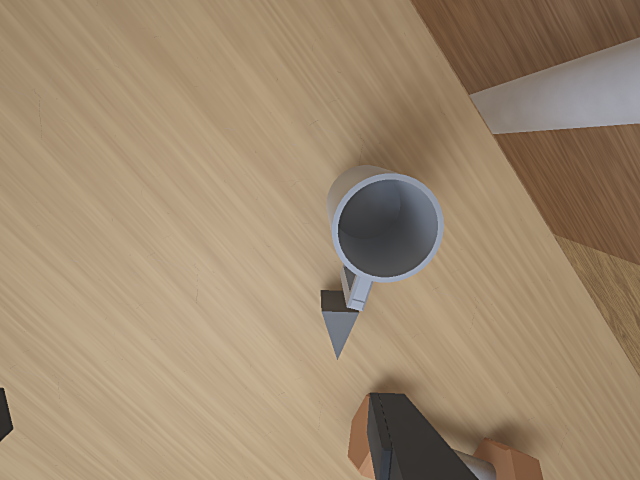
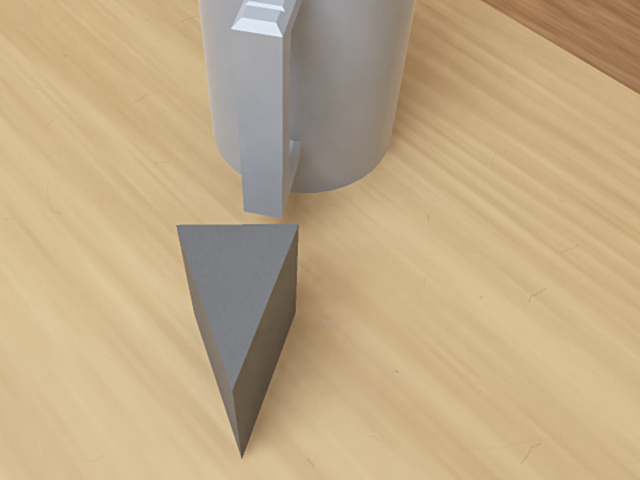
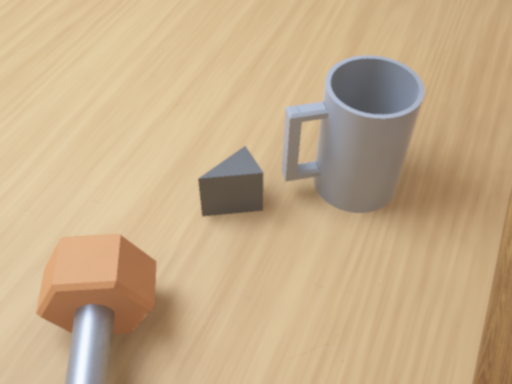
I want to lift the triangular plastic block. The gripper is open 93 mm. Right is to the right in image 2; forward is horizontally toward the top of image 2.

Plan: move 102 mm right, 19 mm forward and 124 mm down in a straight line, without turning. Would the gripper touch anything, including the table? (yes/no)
no
